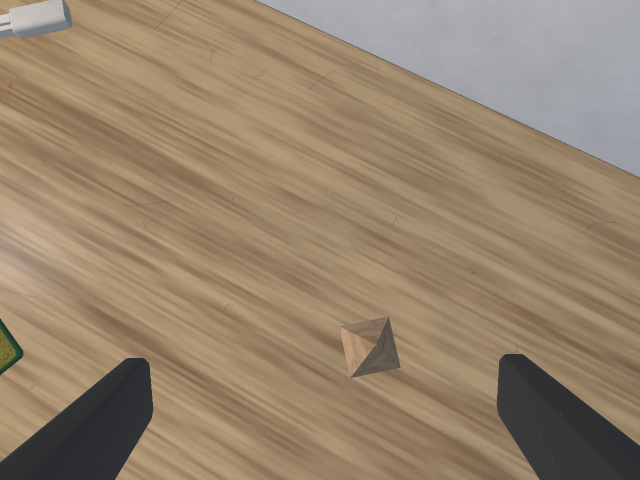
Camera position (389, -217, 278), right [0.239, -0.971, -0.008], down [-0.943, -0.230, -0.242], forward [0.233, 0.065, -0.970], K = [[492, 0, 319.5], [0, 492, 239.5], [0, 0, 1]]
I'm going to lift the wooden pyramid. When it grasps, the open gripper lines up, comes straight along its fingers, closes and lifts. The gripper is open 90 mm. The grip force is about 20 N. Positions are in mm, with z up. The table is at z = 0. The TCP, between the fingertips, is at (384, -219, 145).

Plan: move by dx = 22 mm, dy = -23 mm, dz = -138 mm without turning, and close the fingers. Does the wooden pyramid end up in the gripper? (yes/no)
yes

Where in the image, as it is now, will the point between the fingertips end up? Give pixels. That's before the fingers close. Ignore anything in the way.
(376, 342)

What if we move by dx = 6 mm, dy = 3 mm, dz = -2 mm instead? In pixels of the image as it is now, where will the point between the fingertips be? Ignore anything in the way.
(318, 360)

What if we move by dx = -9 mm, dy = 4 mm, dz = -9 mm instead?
(300, 414)
